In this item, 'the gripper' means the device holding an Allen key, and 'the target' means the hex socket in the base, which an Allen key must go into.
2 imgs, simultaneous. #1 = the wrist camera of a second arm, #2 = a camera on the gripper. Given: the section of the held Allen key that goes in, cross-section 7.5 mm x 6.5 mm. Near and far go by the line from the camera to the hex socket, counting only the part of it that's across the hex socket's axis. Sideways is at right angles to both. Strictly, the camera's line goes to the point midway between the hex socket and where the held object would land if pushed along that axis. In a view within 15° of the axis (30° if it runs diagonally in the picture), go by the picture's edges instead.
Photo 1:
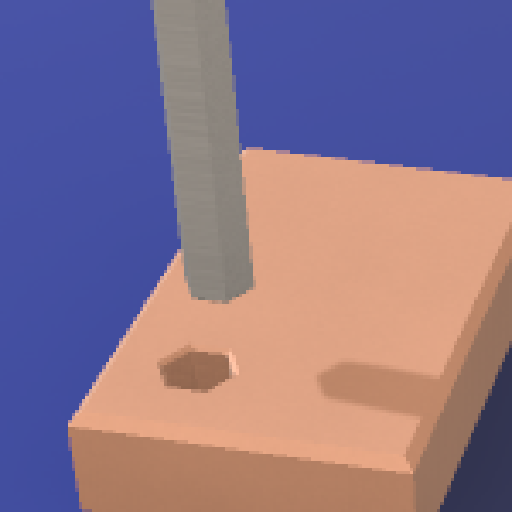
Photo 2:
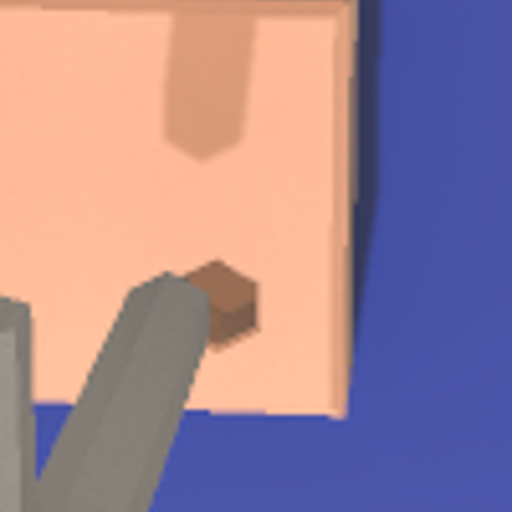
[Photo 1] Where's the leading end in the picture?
[220, 286]
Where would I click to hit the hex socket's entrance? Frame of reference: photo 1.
[198, 367]
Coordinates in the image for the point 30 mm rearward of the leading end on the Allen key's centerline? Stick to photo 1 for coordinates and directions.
[191, 31]
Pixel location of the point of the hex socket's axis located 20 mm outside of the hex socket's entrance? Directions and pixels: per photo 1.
[179, 207]
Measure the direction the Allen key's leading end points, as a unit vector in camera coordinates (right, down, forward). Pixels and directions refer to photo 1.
[-0.02, 0.80, 0.61]
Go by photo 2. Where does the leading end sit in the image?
[170, 312]
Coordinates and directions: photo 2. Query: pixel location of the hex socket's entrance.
[215, 304]
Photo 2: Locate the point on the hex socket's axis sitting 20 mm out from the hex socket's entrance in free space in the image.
[185, 389]
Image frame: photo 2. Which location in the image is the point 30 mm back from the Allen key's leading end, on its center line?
[110, 455]
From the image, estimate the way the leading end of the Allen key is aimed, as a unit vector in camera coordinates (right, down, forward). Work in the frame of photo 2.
[0.05, -0.08, 1.00]
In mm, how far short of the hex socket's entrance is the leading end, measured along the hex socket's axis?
8.9 mm
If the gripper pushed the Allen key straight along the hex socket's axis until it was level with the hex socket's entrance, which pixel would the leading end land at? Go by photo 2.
[184, 277]
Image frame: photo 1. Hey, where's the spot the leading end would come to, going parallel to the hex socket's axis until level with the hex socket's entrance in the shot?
[227, 355]
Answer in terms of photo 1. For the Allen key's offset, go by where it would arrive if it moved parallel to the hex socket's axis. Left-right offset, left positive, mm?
-3.2 mm
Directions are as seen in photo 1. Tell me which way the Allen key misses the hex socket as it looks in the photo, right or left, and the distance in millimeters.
Right, 3.2 millimeters
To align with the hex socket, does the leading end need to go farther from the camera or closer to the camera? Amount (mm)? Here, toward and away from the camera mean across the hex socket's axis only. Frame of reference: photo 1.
Closer, 1.6 mm
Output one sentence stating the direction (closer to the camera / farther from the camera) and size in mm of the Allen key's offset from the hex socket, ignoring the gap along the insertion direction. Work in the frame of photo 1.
The Allen key is 1.6 mm farther from the camera.
